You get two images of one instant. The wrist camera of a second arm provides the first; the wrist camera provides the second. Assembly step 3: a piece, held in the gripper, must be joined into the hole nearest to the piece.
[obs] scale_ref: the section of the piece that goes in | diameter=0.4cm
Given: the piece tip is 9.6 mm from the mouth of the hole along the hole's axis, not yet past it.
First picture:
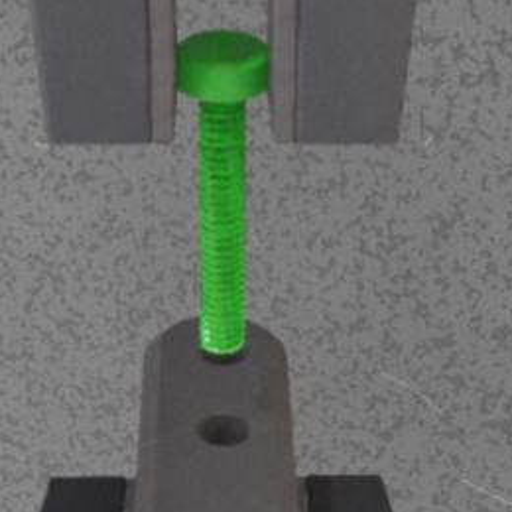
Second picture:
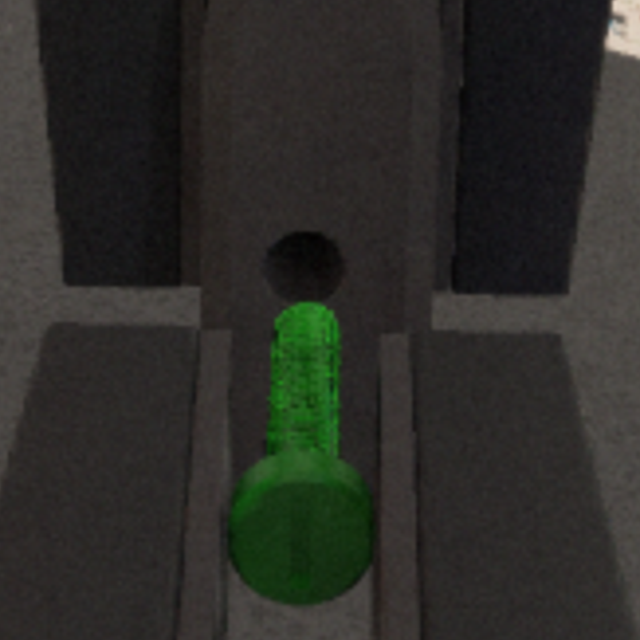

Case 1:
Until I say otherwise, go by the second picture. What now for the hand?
It's lined up and straight, so slide it straight in.

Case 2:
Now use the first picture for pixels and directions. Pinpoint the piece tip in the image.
[222, 342]

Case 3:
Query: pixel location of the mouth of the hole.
[224, 428]

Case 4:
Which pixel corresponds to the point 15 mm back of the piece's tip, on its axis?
[222, 193]

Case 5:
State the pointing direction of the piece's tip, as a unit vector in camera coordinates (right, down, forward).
[-0.01, 0.80, 0.59]

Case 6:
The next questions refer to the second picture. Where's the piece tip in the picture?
[306, 332]

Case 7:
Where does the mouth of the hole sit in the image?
[304, 269]

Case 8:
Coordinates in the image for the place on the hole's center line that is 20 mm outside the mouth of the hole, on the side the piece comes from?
[301, 399]

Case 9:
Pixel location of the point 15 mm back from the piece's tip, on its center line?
[303, 436]

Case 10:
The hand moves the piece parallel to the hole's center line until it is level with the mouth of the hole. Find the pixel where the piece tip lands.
[307, 273]

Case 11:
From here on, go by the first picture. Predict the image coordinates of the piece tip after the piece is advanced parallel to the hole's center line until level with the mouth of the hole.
[222, 427]

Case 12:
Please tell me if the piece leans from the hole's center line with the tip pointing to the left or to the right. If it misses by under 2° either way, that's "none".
none
